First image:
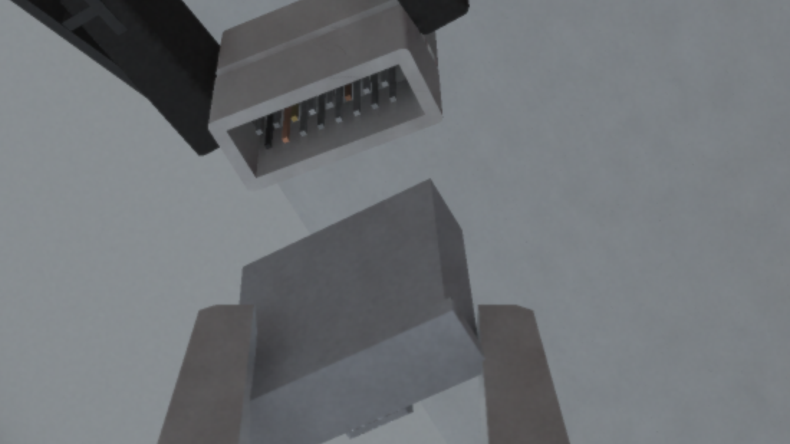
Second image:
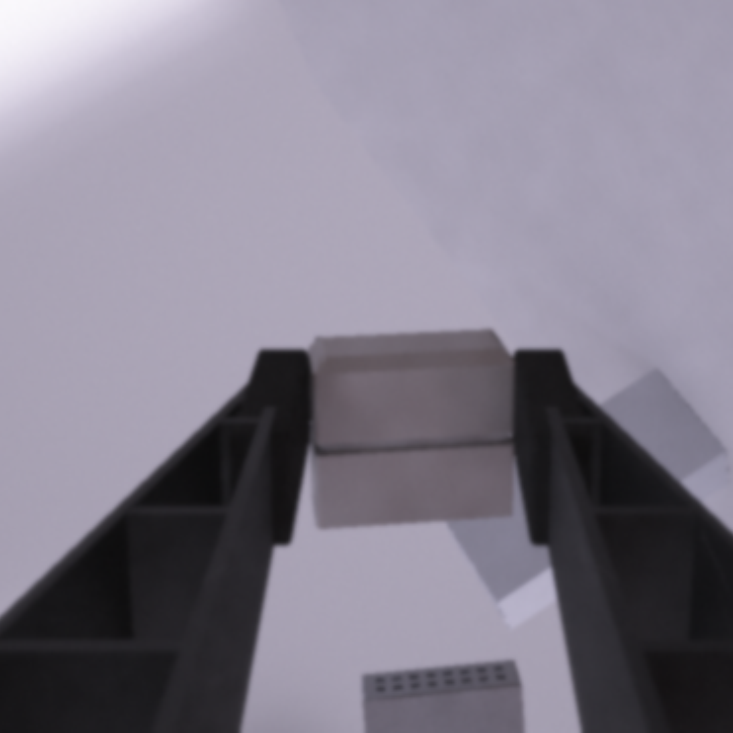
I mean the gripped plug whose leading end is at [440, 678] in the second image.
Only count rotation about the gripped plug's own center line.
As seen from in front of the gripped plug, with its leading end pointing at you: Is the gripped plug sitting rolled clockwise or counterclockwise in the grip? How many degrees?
clockwise, 28°
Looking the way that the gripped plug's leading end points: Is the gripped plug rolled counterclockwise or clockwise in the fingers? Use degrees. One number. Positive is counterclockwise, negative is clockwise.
28
